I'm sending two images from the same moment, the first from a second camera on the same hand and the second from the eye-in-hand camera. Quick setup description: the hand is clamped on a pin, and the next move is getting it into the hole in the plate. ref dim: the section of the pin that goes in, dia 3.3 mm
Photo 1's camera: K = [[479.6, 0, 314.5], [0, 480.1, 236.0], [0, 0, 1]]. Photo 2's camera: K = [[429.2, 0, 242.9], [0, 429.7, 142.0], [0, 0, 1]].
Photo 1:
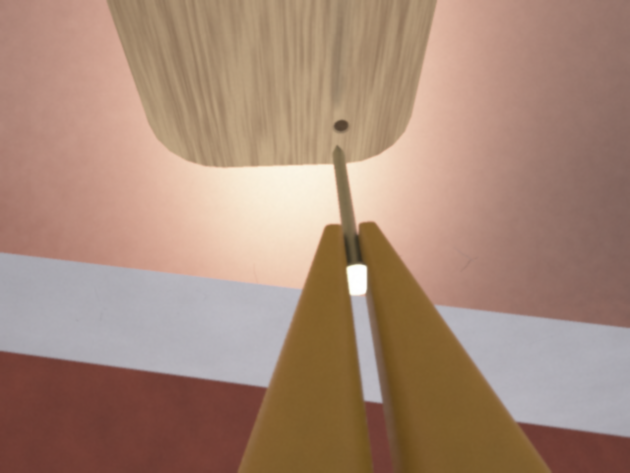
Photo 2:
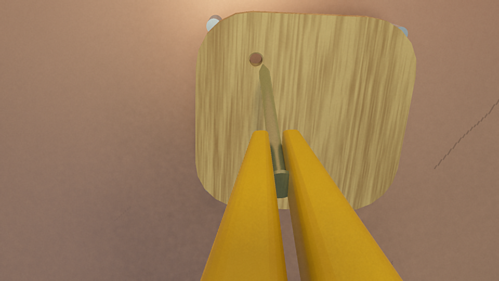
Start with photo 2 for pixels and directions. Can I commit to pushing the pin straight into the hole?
No. Swing the pin's back end 16° up in the image, pivoting on its tip. Shift the pin 1.9 mm left. Then guide it straight in.
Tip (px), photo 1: (337,145)
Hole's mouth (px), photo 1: (341,126)
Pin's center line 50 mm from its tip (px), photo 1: (354,264)
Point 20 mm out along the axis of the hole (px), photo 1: (348,178)
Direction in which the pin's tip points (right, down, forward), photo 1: [-0.03, -0.61, 0.79]
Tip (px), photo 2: (263,64)
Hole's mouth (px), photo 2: (256,60)
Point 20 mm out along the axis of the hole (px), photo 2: (259,73)
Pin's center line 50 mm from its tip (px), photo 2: (278,172)
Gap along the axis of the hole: 7.5 mm
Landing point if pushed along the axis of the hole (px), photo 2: (261,60)
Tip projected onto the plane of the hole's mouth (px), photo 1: (334,127)
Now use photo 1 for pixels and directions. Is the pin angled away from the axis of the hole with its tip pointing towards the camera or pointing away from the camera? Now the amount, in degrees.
Away, 16°
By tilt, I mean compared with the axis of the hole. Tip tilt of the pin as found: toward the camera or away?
As found, the tip is tilted 16° away from the camera.
